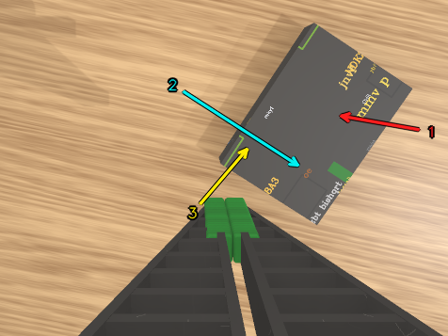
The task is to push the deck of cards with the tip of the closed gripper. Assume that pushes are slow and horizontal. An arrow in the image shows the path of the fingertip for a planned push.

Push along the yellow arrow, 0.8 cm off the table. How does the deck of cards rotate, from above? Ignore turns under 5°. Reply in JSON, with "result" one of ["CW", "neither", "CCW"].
{"result": "CW"}
